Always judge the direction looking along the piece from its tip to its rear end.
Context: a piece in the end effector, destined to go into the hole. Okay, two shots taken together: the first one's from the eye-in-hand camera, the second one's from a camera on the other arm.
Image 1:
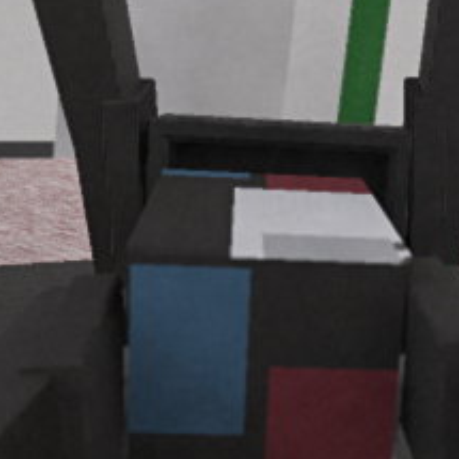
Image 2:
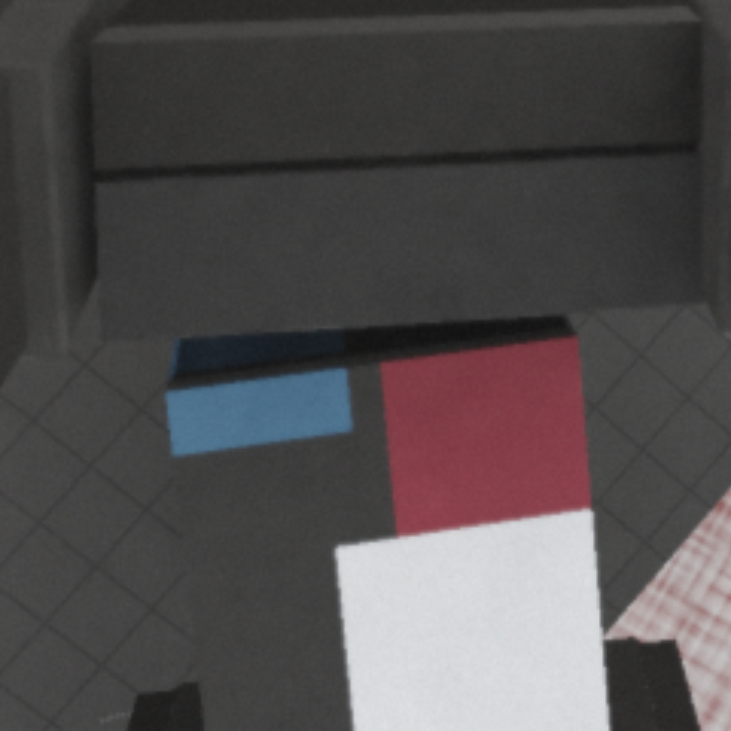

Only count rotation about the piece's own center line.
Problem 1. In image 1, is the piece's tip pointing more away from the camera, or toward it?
Away

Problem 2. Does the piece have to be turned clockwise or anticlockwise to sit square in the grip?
Clockwise

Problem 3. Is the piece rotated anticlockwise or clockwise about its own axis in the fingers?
Anticlockwise
